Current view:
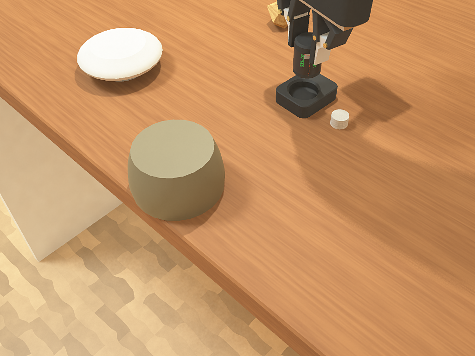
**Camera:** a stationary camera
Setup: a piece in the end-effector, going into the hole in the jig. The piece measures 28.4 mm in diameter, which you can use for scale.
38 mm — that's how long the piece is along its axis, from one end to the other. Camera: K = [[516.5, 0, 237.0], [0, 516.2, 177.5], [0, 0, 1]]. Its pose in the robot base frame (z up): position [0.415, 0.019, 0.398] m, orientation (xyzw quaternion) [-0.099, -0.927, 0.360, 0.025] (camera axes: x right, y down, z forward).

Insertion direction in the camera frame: [0.02, 0.67, 0.74]
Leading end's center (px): (306, 71)
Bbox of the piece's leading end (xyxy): [294, 64, 318, 78]
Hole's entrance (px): (303, 89)
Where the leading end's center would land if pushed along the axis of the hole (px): (304, 88)

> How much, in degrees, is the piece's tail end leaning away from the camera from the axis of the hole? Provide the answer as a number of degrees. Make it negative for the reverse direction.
0
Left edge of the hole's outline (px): (288, 88)

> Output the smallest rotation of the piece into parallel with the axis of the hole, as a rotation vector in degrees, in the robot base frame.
[0, 0, 0]

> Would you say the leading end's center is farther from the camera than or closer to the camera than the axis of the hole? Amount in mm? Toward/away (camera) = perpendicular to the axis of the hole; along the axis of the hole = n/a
1.1 mm farther
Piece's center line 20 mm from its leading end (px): (308, 54)
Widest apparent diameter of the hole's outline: 30 px
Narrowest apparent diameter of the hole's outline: 19 px
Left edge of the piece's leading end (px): (294, 70)
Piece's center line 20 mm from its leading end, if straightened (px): (308, 54)
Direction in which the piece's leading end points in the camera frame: [0.02, 0.67, 0.74]
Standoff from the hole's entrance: 21.9 mm

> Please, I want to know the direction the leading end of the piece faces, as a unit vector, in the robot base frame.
[0.00, 0.00, -1.00]
